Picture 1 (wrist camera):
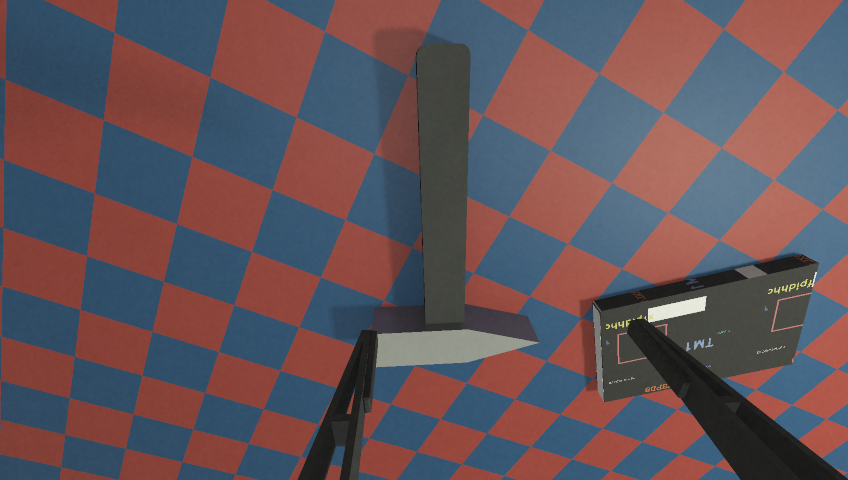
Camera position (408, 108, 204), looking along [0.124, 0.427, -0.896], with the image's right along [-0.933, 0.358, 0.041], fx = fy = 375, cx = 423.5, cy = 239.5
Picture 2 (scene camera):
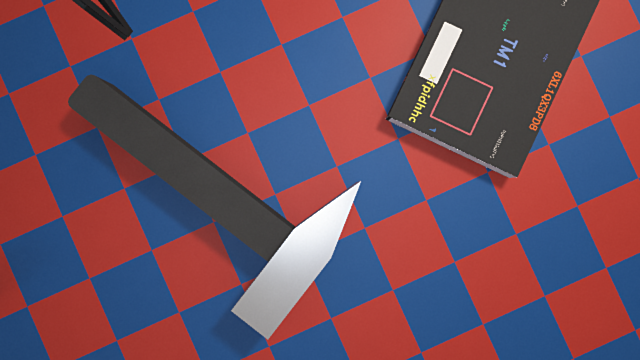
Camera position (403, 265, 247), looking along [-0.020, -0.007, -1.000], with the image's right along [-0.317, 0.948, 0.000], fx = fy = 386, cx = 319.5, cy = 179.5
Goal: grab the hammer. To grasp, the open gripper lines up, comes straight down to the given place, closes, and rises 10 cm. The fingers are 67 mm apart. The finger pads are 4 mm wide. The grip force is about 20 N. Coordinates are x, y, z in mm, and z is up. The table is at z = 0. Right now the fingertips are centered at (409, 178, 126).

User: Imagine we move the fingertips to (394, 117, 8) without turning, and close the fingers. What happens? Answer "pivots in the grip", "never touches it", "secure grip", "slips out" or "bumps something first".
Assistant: pivots in the grip

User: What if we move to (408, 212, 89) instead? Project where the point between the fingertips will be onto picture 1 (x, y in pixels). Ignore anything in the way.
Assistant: (506, 331)

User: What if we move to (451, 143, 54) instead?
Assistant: (342, 185)
